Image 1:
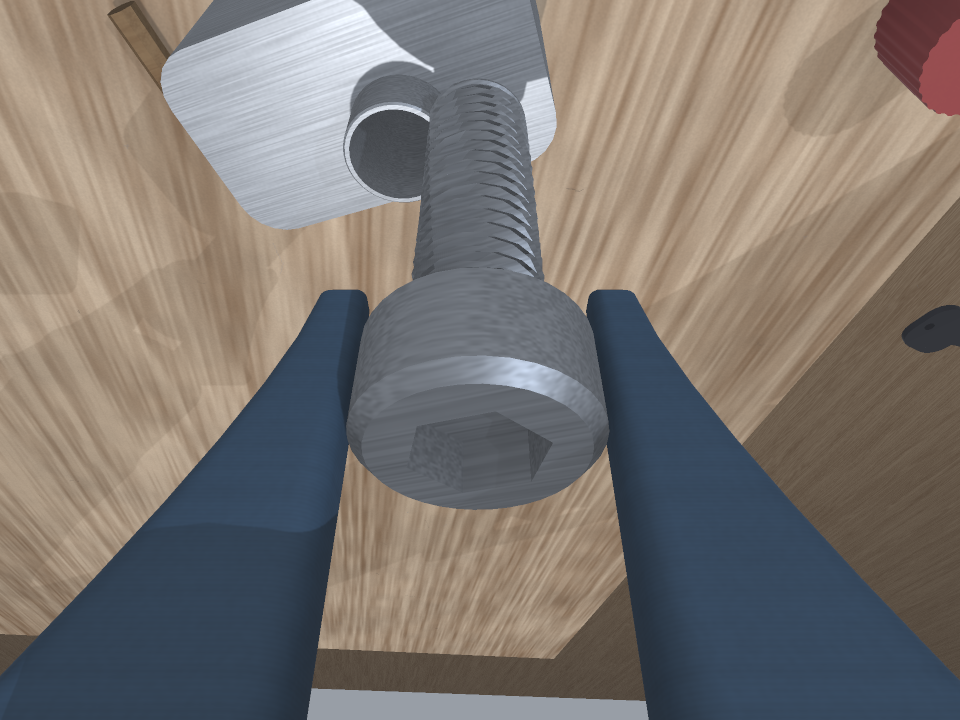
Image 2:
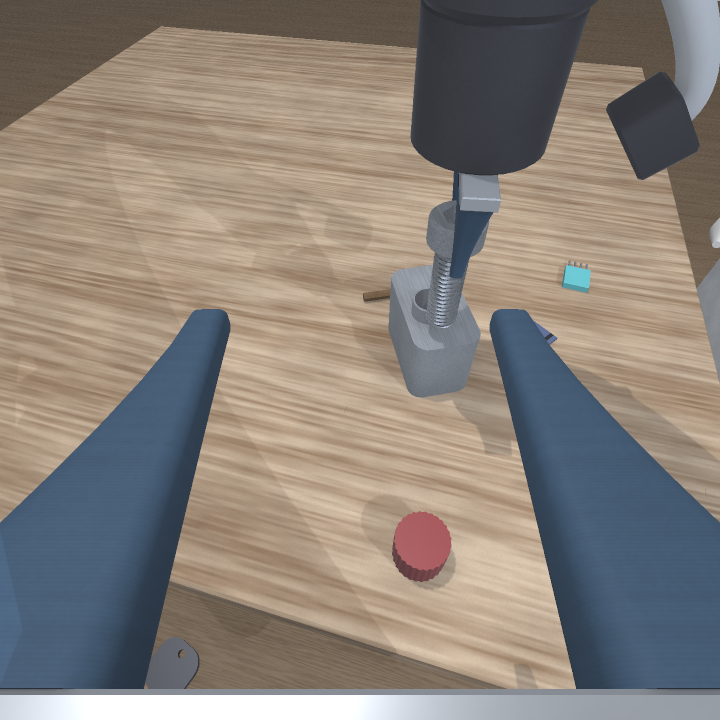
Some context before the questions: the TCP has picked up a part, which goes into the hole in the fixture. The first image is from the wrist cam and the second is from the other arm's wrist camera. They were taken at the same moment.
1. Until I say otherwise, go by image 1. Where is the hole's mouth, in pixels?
[398, 156]
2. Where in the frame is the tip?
[477, 125]
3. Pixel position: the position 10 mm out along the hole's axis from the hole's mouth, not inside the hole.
[394, 183]
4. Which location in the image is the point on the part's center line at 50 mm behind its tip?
[477, 296]
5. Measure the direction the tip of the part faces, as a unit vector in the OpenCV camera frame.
[0.00, -0.75, 0.66]
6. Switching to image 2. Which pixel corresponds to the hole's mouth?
[430, 299]
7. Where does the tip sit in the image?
[440, 318]
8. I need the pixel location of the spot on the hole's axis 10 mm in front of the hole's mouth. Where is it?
[431, 288]
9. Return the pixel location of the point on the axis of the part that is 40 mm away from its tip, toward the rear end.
[449, 270]
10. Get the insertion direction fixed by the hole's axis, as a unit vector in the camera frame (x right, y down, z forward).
[0.01, 0.61, 0.79]
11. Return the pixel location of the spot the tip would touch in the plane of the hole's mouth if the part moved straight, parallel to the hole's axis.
[440, 318]
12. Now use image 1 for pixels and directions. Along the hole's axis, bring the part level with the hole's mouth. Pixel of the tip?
[477, 124]
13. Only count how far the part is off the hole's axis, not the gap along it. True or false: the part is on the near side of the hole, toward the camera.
True
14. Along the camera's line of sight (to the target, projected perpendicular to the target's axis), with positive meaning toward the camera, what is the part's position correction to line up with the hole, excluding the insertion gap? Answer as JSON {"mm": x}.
{"mm": -9}
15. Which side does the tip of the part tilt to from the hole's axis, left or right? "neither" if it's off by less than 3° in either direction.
neither
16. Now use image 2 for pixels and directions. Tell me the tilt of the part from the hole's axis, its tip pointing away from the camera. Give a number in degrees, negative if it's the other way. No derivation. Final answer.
0
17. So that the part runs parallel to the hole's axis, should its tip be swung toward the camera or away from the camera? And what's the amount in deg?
0°
